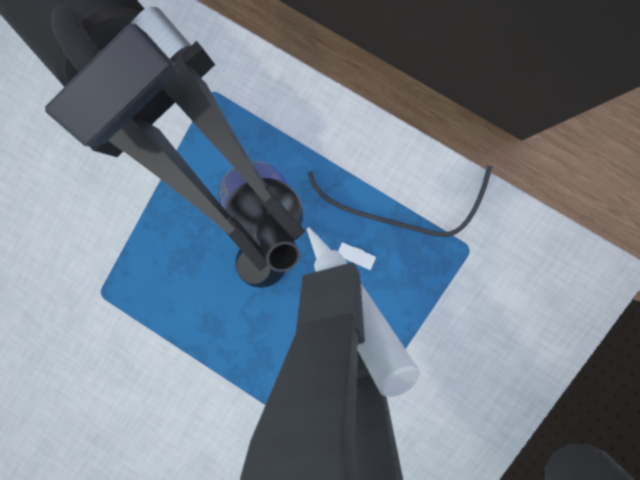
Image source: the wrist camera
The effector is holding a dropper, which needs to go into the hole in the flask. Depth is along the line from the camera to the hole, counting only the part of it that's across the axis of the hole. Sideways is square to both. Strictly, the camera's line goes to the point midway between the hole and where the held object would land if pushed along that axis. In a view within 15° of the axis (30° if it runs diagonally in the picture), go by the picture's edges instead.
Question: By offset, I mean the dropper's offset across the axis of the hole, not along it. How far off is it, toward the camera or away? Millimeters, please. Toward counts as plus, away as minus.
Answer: +8.7 mm
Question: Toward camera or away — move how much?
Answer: 8.7 mm away from the camera.
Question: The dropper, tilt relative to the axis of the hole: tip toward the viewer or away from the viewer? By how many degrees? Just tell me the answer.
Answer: Toward, 3°
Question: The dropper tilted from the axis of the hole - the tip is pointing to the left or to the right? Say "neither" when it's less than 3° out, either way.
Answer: neither
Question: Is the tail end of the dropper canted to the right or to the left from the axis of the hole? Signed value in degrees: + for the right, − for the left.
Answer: -2
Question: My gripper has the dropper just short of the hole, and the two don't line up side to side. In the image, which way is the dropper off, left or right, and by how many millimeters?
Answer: Right, 21.9 mm
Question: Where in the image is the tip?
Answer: (308, 229)
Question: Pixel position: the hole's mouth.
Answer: (283, 257)
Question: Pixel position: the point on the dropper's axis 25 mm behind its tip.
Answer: (322, 251)
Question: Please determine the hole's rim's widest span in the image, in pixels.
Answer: 30 px
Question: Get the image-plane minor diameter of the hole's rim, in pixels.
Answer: 24 px
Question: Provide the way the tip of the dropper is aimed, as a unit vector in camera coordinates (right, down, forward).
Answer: [-0.32, -0.52, 0.79]
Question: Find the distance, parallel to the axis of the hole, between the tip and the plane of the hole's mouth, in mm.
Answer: 0.2 mm
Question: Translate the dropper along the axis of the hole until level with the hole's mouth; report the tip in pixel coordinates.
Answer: (308, 229)
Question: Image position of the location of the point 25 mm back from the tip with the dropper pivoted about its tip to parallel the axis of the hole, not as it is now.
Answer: (322, 249)
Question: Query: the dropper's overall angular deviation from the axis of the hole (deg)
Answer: 4°
